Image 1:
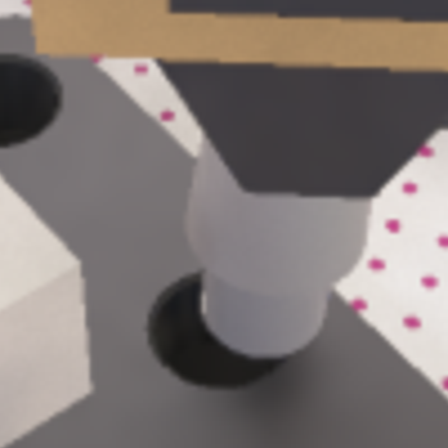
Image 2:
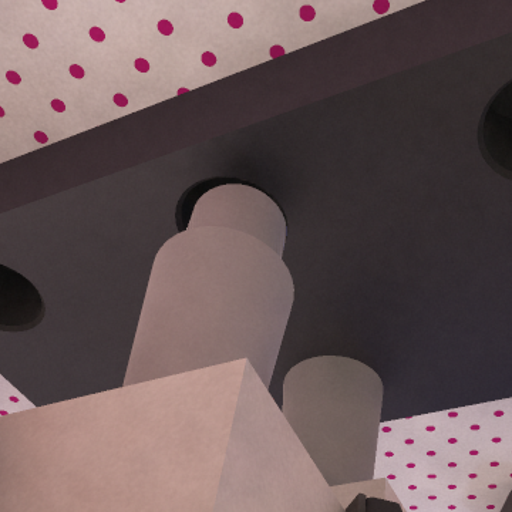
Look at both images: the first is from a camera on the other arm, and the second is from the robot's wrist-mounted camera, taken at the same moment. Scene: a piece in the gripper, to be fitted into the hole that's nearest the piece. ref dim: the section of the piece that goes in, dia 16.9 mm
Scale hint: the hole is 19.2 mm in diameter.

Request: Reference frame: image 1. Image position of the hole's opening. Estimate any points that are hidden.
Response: (220, 328)
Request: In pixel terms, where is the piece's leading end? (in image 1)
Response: (262, 311)
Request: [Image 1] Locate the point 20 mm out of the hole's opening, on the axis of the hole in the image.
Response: (224, 238)
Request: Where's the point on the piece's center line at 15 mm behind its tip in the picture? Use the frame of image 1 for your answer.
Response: (274, 238)
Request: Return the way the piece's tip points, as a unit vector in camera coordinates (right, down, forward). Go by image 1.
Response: [-0.02, 0.61, 0.80]
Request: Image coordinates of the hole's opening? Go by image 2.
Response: (231, 224)
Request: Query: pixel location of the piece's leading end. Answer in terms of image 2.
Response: (240, 223)
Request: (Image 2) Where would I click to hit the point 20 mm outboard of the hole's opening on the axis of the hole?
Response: (216, 300)
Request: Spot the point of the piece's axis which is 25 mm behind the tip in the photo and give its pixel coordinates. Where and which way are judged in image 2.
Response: (214, 318)
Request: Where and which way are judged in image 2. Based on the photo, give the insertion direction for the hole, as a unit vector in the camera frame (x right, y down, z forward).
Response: [0.07, -0.82, 0.57]
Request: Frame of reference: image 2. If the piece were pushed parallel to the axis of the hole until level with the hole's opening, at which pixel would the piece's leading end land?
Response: (244, 202)
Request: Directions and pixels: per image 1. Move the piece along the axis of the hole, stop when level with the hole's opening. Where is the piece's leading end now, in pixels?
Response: (260, 335)
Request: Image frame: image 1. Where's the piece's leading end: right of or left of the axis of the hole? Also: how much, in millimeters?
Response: 6 mm right
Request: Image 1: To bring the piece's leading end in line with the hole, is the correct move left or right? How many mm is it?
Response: 6 mm left
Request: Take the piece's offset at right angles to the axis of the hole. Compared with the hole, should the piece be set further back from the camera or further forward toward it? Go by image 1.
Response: Further back
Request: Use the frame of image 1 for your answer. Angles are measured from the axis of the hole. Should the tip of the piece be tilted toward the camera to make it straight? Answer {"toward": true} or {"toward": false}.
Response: {"toward": false}
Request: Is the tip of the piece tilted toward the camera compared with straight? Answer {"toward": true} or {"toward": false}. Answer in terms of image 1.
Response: {"toward": true}
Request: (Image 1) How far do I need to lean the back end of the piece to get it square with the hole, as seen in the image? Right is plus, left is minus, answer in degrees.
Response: -3°
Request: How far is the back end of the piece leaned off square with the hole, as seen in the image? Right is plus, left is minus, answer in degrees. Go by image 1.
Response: 3°
